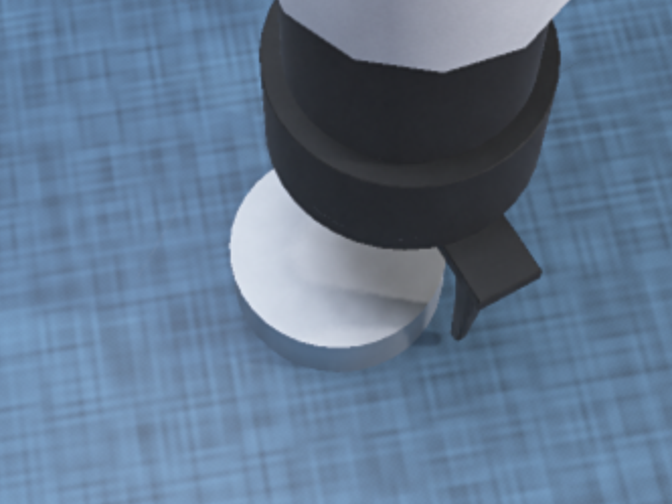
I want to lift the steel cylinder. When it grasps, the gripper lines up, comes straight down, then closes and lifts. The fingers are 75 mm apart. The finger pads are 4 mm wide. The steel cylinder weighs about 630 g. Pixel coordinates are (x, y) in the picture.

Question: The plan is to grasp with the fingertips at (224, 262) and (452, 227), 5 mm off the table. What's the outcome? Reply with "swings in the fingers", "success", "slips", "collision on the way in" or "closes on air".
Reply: success
